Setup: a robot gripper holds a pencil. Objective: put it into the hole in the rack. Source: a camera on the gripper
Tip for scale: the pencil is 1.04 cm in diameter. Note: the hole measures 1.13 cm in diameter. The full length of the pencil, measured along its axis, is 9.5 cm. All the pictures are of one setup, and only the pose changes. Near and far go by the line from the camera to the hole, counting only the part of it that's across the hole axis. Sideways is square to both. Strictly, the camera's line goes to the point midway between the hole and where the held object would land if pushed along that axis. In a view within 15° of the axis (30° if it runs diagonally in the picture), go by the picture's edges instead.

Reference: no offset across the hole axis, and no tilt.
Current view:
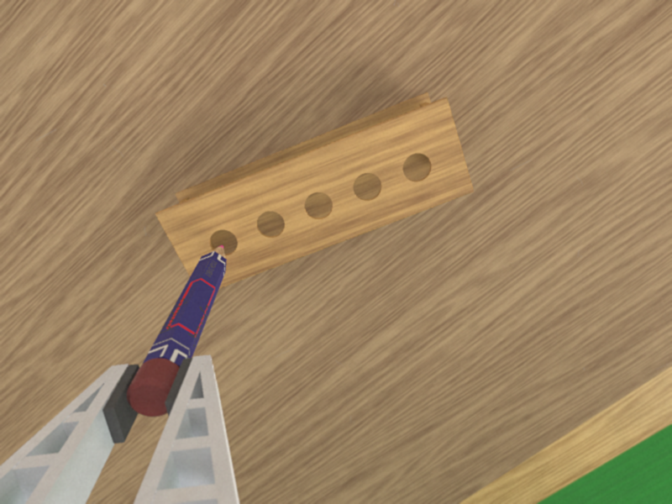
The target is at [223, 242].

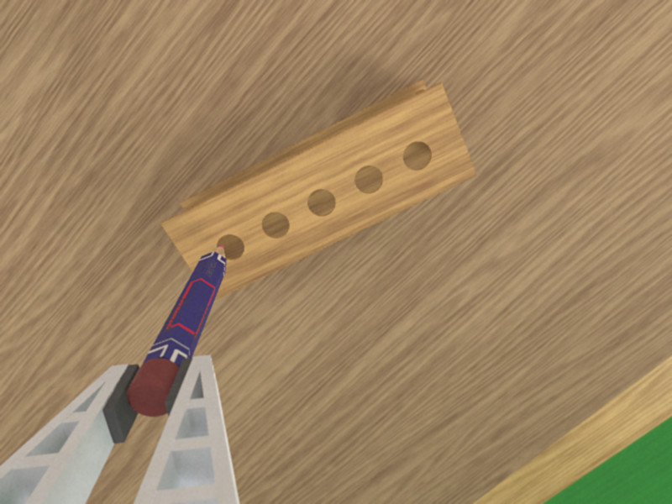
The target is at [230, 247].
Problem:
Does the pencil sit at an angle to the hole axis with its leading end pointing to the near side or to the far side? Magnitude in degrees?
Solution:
0°
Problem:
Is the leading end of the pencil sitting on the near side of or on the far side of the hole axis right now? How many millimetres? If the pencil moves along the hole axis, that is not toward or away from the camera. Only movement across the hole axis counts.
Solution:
Near side, 0.6 mm
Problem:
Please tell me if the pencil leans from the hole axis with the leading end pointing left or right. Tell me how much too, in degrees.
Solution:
0°
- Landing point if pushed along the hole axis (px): [223, 242]

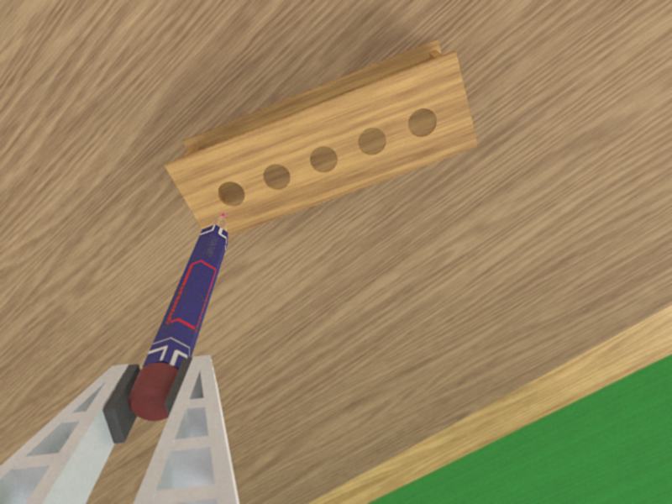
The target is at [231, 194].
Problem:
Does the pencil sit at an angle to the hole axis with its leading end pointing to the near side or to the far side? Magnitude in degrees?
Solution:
0°
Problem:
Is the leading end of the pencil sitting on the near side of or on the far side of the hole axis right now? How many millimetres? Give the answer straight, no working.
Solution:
0.0 mm
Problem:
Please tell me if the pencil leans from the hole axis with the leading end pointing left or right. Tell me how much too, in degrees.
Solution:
0°
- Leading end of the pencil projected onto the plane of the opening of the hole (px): [231, 194]

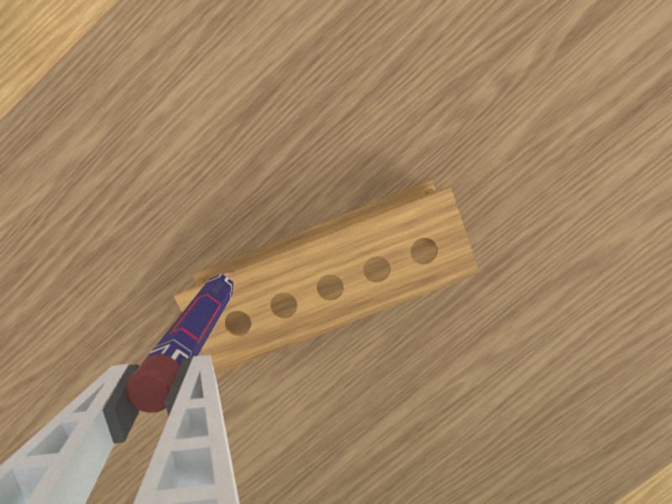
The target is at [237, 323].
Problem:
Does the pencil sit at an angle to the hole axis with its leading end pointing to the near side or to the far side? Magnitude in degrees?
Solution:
0°
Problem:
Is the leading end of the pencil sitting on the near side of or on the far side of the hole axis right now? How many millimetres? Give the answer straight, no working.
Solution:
Near side, 18.7 mm
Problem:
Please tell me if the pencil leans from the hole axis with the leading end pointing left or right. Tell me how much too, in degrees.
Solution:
Right, 1°
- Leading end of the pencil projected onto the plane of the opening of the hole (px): [230, 272]

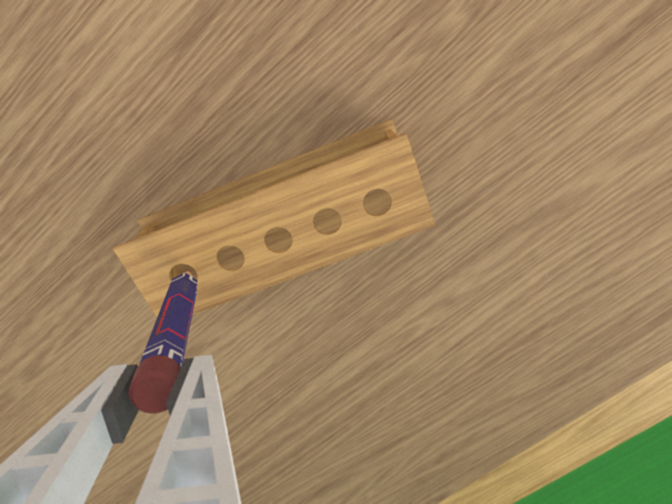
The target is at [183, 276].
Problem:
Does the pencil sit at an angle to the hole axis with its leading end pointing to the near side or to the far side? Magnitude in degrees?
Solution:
Far side, 13°
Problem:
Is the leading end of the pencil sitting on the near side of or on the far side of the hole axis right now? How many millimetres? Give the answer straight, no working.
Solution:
Near side, 2.8 mm
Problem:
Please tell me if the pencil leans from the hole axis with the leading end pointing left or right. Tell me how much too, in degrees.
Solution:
Left, 3°
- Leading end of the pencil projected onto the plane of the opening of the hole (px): [188, 271]

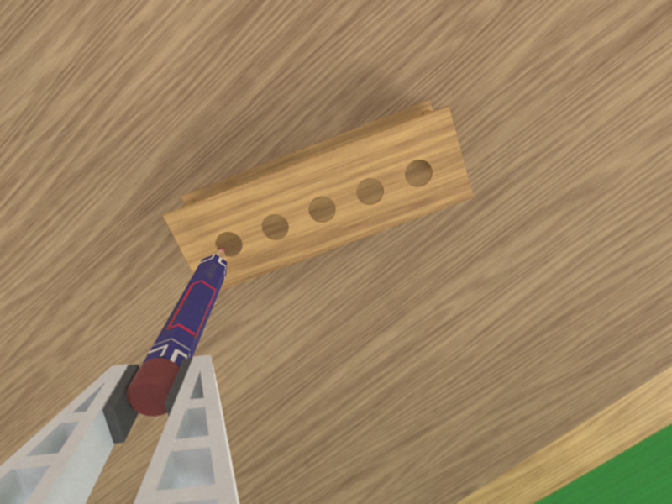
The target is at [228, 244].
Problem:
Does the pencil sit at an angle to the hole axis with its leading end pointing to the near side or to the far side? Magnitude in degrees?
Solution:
Far side, 1°
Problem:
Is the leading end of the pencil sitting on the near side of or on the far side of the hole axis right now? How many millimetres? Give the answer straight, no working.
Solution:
Near side, 0.2 mm
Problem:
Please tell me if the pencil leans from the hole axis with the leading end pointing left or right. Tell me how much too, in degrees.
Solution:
0°
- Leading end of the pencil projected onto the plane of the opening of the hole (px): [225, 242]
